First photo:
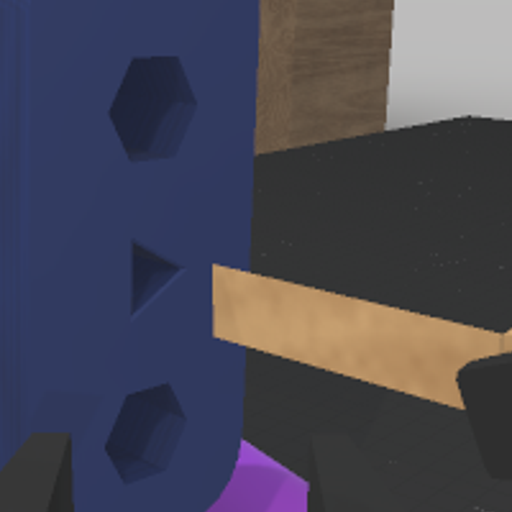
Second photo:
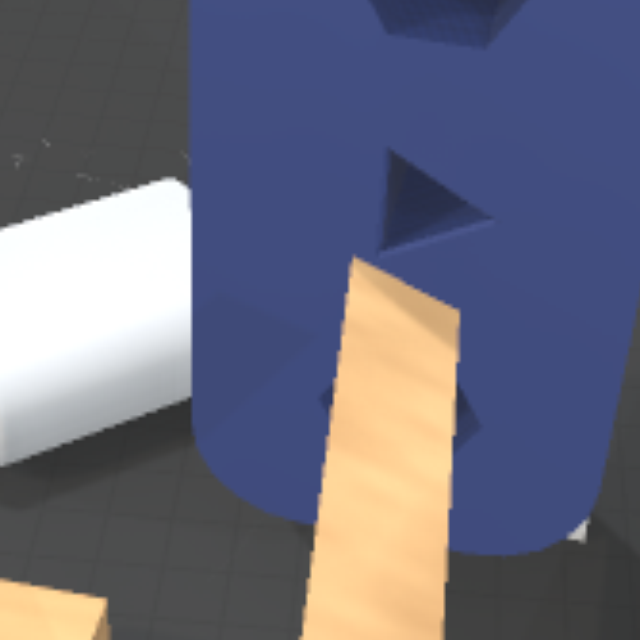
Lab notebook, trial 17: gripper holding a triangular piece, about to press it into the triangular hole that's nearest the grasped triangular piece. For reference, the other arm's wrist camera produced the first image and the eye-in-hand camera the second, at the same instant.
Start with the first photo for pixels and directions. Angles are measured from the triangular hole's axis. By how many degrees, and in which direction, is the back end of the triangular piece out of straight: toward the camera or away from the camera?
6°, away from the camera

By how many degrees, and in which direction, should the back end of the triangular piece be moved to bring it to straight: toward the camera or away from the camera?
6°, toward the camera

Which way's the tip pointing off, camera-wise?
Toward the camera.

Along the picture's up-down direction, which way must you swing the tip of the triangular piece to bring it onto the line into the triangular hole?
Upward

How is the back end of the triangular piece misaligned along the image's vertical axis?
Tilted up

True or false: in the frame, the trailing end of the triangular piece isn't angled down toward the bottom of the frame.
True

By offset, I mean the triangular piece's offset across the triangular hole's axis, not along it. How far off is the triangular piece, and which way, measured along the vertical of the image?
1 mm toward the top

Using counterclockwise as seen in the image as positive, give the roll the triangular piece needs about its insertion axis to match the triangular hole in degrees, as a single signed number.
-4
